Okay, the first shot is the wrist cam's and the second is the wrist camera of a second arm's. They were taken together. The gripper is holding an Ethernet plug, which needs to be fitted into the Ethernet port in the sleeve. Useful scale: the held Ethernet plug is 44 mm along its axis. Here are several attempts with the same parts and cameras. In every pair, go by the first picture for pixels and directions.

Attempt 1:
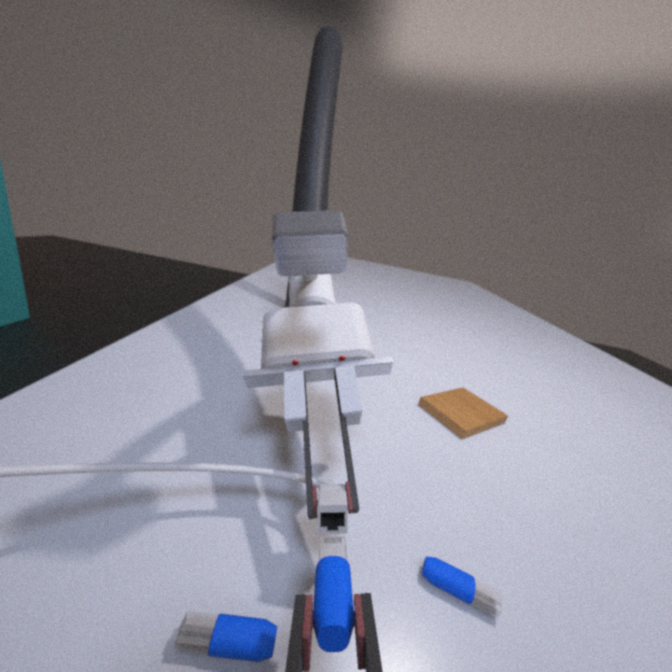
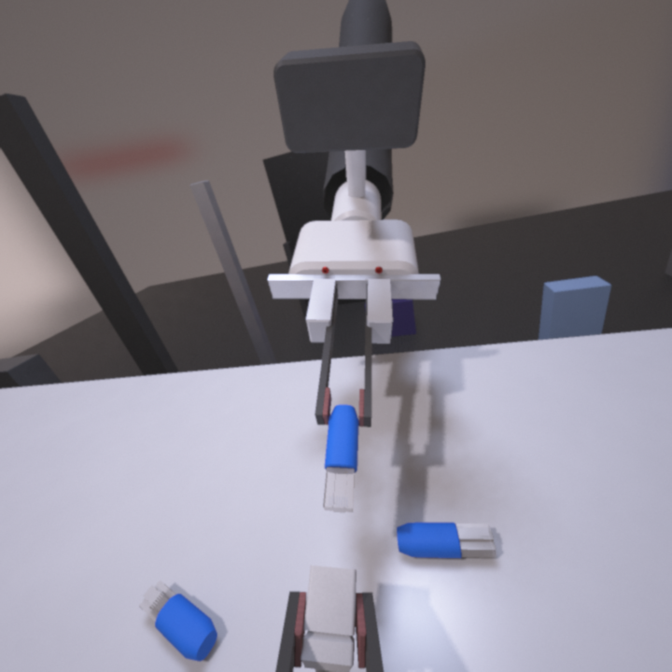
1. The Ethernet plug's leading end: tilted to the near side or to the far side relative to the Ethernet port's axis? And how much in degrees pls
0°
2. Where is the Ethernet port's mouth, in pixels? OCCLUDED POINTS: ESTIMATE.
(332, 519)
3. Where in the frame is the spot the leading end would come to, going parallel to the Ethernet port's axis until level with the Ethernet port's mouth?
(332, 519)
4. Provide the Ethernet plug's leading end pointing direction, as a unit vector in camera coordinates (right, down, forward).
[-0.02, -0.01, 1.00]
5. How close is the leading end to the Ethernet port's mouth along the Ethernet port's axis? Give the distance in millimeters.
18.6 mm

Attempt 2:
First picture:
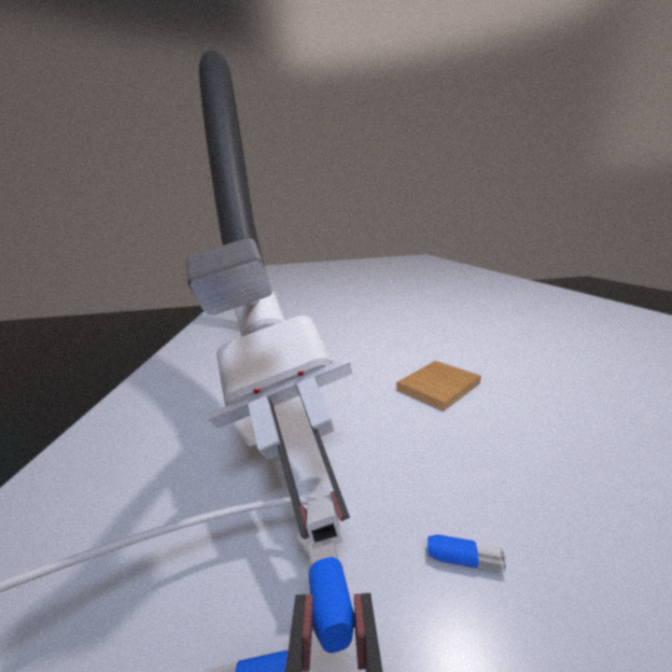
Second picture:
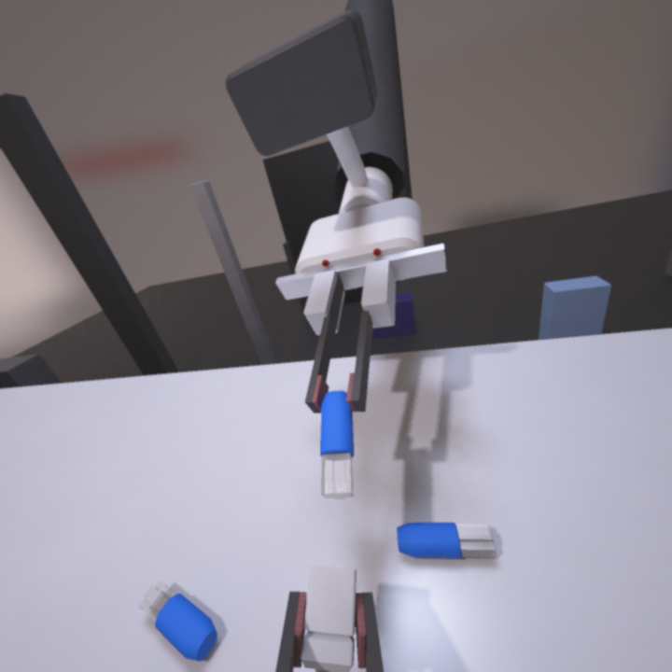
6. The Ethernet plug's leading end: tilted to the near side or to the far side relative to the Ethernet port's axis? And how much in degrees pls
far side, 1°
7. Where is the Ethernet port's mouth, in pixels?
(324, 533)
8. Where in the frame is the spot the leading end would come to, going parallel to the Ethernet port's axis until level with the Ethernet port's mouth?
(320, 519)
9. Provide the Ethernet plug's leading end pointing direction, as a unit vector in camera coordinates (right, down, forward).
[-0.16, 0.03, 0.99]
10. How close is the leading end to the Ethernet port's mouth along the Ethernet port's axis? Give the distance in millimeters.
21.8 mm

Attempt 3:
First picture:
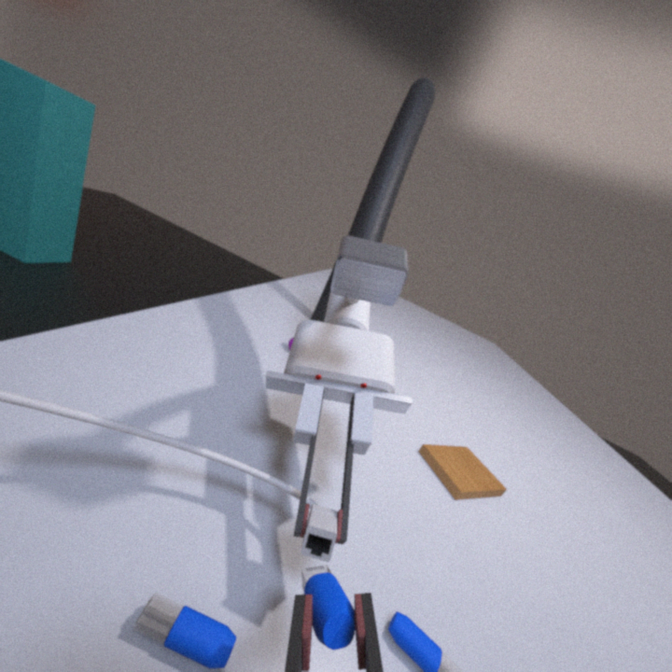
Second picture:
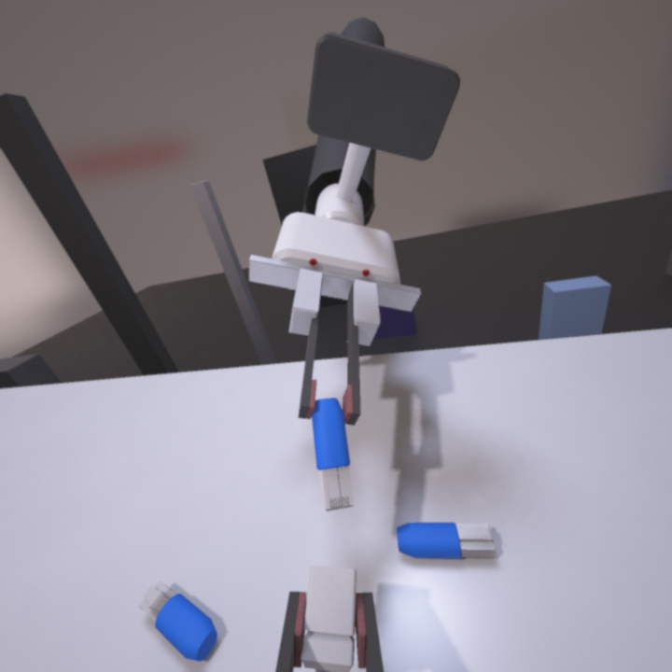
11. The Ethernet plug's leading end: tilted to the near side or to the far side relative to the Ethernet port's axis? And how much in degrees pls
far side, 17°
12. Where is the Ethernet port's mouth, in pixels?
(318, 543)
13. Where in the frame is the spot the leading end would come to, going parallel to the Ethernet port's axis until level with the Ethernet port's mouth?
(317, 547)
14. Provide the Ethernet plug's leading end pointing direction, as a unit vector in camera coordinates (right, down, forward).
[-0.24, 0.31, 0.92]
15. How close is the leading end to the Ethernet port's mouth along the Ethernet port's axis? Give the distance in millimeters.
19.6 mm

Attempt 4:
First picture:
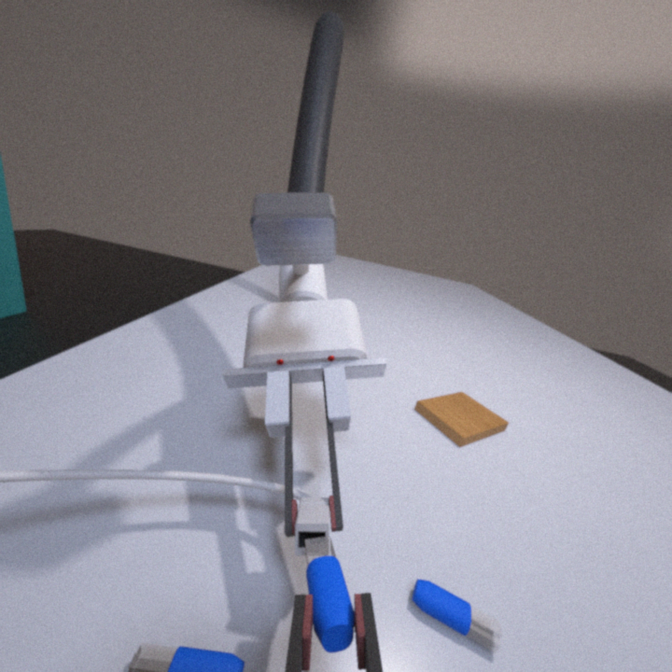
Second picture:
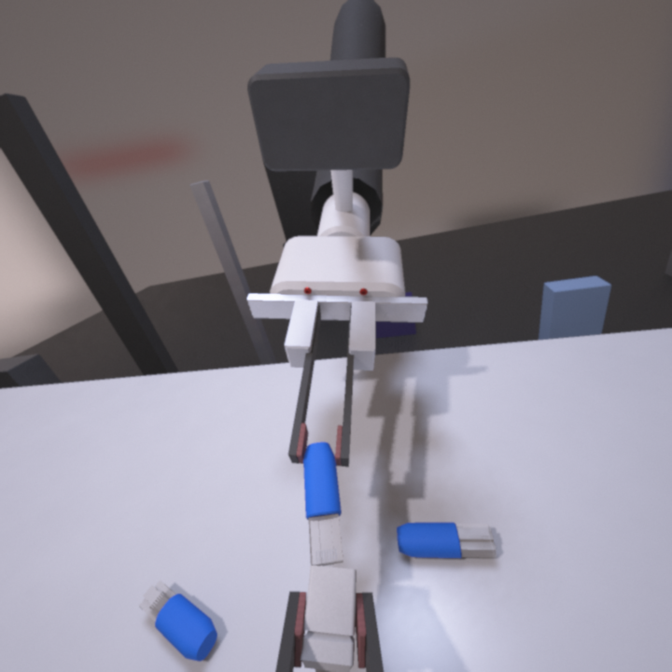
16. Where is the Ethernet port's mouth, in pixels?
(312, 539)
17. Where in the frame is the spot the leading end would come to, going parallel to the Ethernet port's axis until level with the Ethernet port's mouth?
(317, 542)
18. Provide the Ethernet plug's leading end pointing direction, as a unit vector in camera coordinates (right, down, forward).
[-0.21, -0.02, 0.98]
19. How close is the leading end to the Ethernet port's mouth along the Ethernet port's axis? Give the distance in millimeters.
1.2 mm

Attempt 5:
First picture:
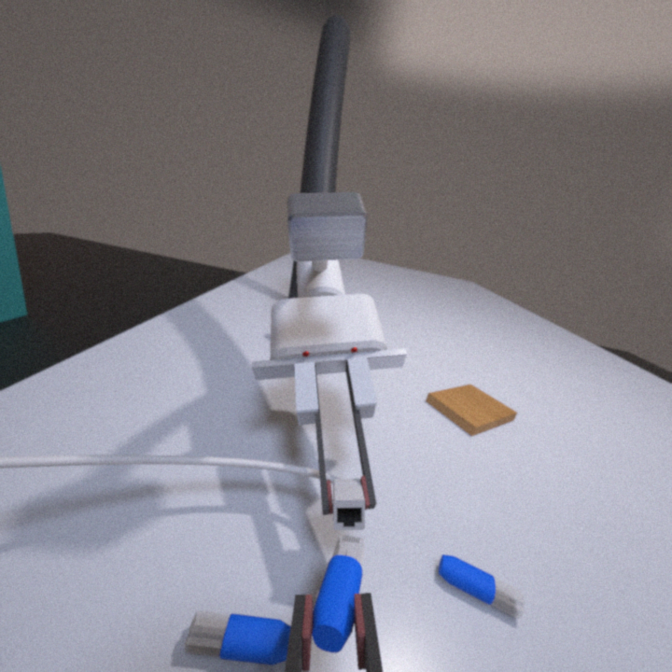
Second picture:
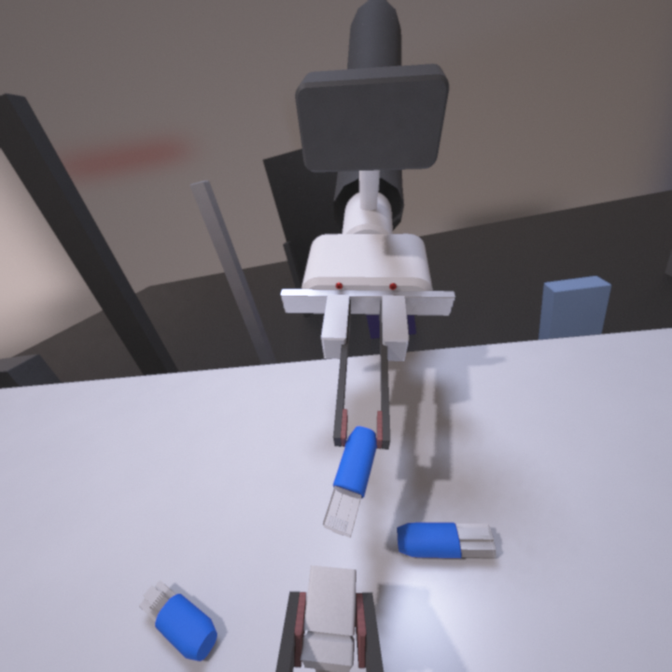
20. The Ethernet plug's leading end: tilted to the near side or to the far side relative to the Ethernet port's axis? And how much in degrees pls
0°
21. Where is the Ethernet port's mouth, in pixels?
(349, 515)
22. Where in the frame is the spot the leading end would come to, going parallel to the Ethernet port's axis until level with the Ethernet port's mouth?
(350, 526)
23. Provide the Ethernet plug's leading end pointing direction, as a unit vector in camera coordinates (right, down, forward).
[0.23, -0.04, 0.97]
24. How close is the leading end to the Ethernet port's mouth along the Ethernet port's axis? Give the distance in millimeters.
12.1 mm

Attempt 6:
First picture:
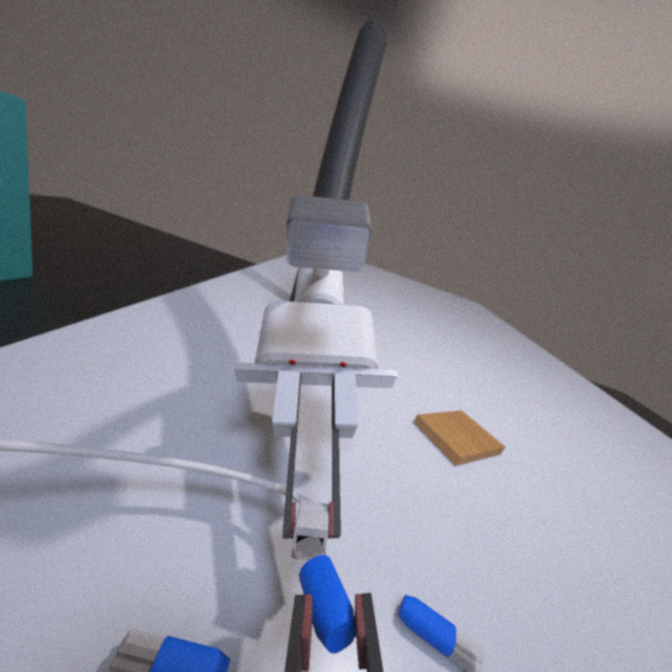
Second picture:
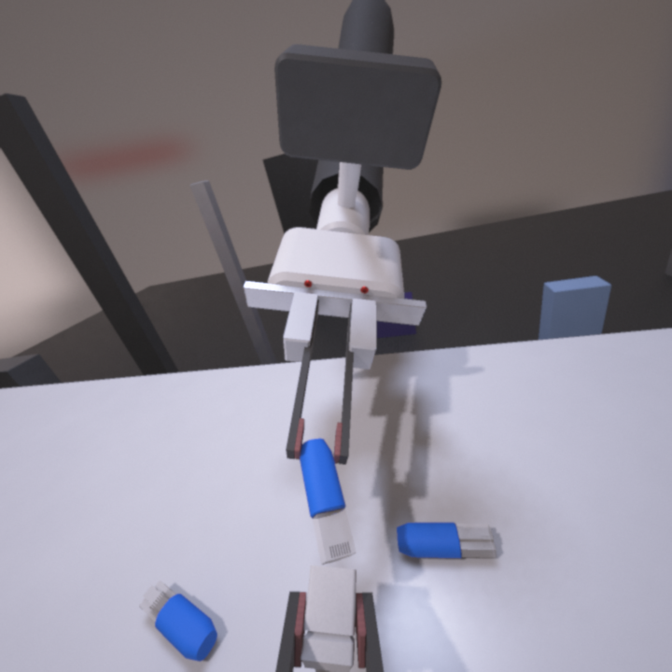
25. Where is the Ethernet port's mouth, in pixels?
(309, 544)
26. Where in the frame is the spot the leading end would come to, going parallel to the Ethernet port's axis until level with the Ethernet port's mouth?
(306, 540)
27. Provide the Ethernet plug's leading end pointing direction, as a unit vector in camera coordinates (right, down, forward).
[-0.35, -0.04, 0.94]
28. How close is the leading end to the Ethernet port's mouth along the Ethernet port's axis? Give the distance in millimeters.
2.8 mm
